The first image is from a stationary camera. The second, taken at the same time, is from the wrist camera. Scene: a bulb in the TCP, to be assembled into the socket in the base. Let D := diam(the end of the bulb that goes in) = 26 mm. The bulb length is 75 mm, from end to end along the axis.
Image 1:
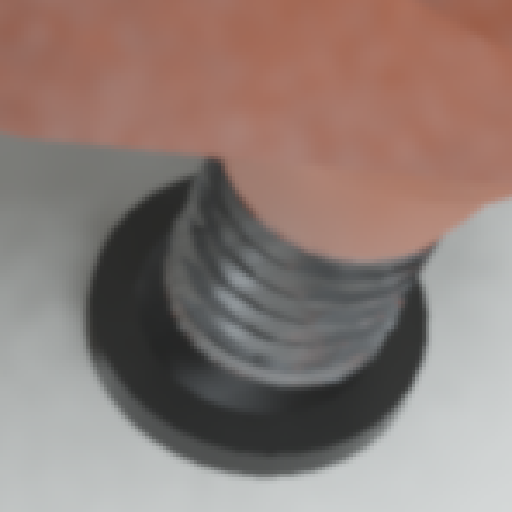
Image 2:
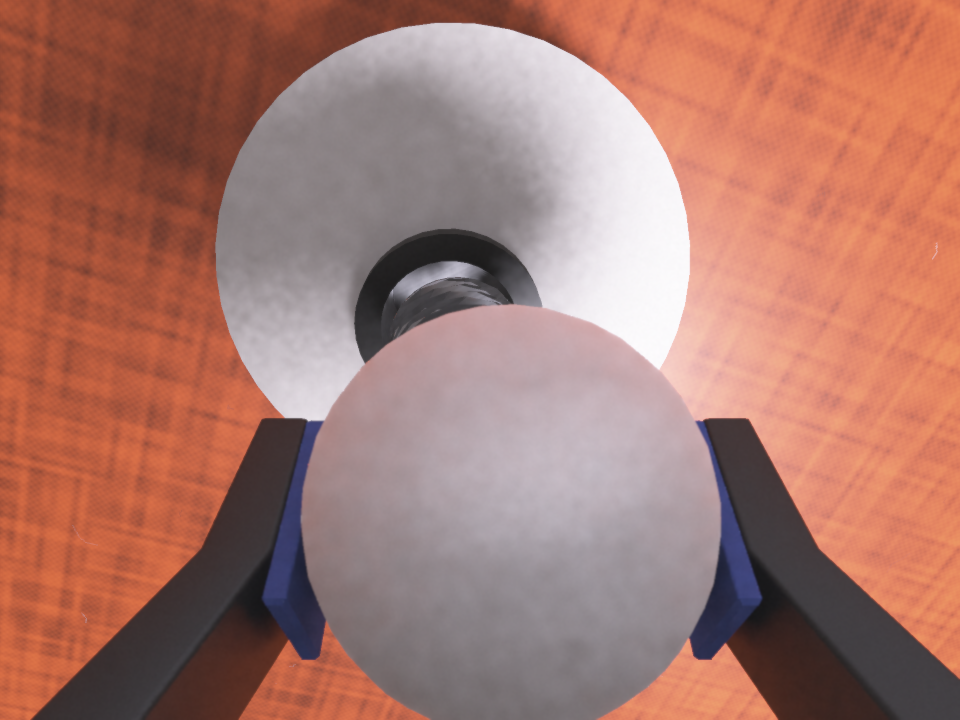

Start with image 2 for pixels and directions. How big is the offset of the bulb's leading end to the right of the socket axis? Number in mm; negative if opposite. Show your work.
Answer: Leading end at (454, 339), socket at (450, 328)
Gap along the axis ≈ 4.4 mm
Pushed straight in, it lands at (454, 331)
Its miss has a component of 4.7 px to the right
Scale that way ≈ 5.01 px/mm
Offset = 4.7 / 5.01 = 0.9 mm
=> +0.9
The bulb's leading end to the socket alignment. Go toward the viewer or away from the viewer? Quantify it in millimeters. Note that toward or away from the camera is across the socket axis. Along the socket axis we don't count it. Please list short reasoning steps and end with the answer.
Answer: Image 2: leading end at (454, 339), socket at (450, 328)
Image 1: leading end at (274, 291), socket at (259, 306)
Let g be the gap along the axis, d the offset away from image 2's camera, and s the offset to the right in image 2
s ≈ 0.9 mm
In image 2 it looks 2.0 mm out along the axis: 0.34 g + 0.94 d - 0.01 s = 2.0
In image 1 it looks 2.1 mm out along the axis: 0.56 g - 0.82 d + 0.14 s = 2.1
Solving: g = 4.4 mm, d = 0.6 mm
=> toward, 0.6 mm
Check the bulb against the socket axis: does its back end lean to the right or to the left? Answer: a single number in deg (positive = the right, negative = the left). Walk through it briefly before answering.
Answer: Leading end at (454, 339)
50 mm back along its center line: (501, 483)
If it were straight, that would be at (456, 492)
The difference has a component of 44.9 px to the right
At about 8.61 px/mm, that's 44.9 / 8.61 = 5.2 mm
Its back end leans asin(5.2 / 50) = 6° that way, so its leading end points to the left
=> +6
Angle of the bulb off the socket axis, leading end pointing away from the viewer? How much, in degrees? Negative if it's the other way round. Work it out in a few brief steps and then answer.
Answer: Leading end at (454, 339)
50 mm back along its center line: (501, 483)
If it were straight, that would be at (456, 492)
The difference has a component of 6.6 px toward the viewer
At about 7.23 px/mm, that's 6.6 / 7.23 = 0.9 mm
Its back end leans asin(0.9 / 50) = 1° that way, so its leading end points away from the viewer
=> +1
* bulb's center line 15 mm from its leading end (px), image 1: (313, 213)
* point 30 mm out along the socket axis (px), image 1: (309, 145)
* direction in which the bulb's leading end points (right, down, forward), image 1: [-0.13, 0.49, 0.86]
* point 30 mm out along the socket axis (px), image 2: (449, 395)
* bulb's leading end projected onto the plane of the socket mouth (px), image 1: (267, 312)
